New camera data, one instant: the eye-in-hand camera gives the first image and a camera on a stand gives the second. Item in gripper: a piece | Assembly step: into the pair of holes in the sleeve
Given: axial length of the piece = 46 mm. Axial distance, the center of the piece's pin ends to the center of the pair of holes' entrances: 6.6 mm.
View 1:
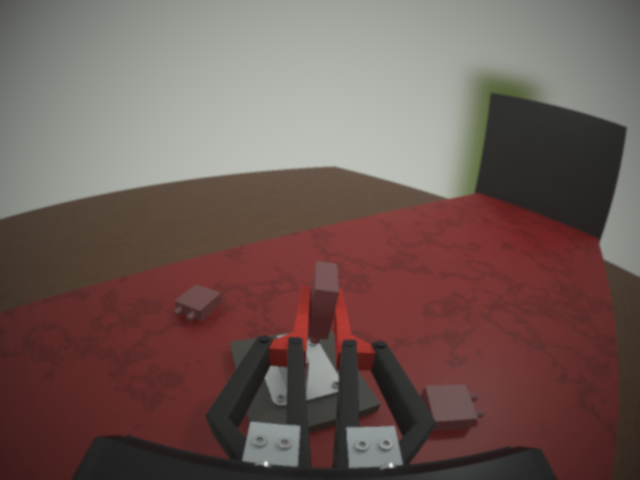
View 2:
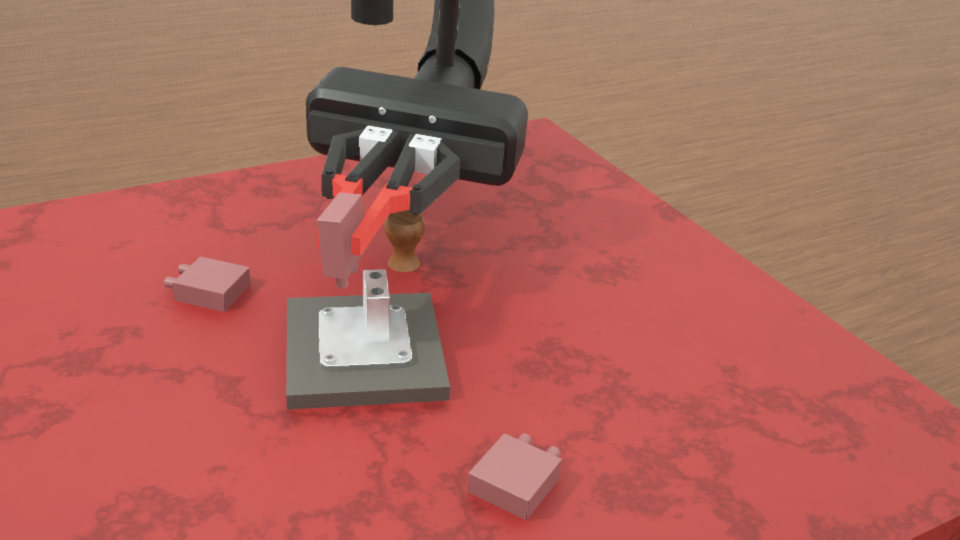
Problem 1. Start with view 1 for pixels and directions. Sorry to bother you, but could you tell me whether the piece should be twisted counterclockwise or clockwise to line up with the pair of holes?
Counterclockwise
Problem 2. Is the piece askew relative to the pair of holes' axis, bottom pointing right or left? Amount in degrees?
Left, 4.9 deg
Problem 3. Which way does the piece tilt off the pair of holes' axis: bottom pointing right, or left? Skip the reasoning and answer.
Left
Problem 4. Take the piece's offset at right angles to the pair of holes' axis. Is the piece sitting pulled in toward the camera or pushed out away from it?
Pushed out away from the camera, 9.7 mm.
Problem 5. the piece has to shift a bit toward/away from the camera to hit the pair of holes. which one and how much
toward, 9.7 mm
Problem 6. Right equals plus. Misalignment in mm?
14.3 mm
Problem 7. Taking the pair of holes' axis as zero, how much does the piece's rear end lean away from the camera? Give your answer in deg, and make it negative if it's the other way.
-0.4
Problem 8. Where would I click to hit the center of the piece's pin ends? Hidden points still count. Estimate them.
(314, 333)
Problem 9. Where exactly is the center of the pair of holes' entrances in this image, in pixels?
(292, 348)
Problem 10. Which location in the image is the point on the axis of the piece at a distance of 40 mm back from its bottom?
(325, 283)
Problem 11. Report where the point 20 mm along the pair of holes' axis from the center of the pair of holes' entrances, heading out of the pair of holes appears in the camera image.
(293, 325)
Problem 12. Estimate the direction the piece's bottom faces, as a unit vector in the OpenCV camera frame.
[-0.17, 0.89, 0.42]
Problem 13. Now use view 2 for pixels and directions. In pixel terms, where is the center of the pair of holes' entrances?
(376, 283)
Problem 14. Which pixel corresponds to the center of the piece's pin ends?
(347, 278)
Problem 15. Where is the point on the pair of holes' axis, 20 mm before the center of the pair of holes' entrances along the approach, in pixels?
(376, 253)
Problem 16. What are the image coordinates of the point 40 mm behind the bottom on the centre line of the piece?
(340, 216)
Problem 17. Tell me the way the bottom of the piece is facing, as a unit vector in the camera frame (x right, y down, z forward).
[0.02, 0.86, 0.51]
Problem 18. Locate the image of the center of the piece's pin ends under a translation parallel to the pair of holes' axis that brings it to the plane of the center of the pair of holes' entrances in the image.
(347, 287)
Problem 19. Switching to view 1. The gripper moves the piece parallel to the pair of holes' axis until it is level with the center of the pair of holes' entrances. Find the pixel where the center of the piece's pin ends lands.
(314, 340)
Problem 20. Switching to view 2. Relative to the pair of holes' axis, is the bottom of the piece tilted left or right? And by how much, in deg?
Right, 4.5 deg
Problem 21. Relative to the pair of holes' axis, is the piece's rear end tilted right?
No
